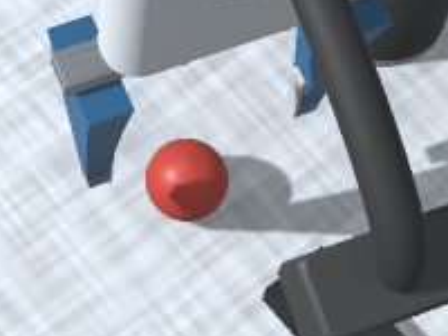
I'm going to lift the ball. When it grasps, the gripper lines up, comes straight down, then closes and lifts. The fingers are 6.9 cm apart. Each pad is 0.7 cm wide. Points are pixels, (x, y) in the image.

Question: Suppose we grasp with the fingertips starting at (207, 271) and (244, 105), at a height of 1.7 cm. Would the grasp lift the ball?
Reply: No
